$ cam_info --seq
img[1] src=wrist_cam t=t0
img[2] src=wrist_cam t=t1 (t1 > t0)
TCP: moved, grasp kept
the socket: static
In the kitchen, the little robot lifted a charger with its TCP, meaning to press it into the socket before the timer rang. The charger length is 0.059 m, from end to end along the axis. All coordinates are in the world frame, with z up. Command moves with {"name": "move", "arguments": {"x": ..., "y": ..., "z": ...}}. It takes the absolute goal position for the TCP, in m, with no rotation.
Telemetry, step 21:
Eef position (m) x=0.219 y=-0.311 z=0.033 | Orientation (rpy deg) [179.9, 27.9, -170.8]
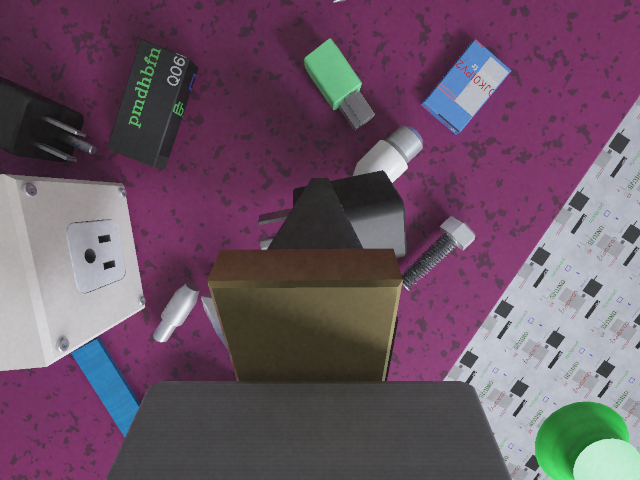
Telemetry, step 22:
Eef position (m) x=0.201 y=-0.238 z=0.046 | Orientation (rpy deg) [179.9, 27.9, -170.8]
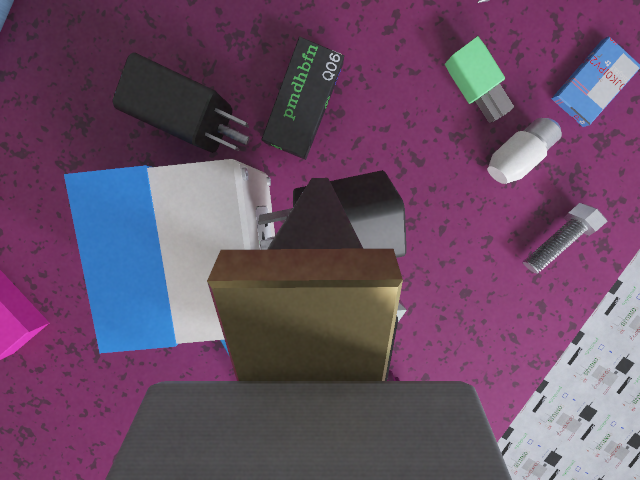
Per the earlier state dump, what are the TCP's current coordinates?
x=0.201 y=-0.238 z=0.046
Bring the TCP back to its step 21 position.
{"name": "move", "arguments": {"x": 0.219, "y": -0.311, "z": 0.033}}
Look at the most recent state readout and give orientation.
[179.9, 27.9, -170.8]
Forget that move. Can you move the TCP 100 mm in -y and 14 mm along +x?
{"name": "move", "arguments": {"x": 0.215, "y": -0.338, "z": 0.046}}
